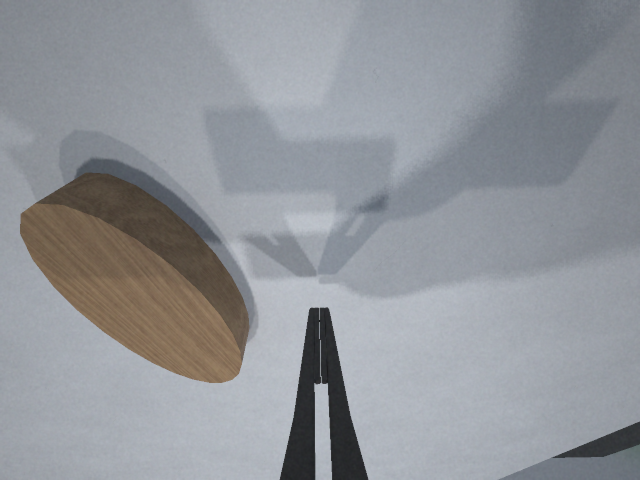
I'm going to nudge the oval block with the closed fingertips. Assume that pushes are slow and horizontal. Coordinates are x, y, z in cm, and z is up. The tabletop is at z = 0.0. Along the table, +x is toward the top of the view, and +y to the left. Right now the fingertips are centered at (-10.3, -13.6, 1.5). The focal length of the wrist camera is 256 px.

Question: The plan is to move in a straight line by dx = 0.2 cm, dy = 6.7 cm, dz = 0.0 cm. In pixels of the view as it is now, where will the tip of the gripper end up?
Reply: (170, 310)

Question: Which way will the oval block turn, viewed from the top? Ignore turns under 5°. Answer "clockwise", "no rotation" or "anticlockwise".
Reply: no rotation
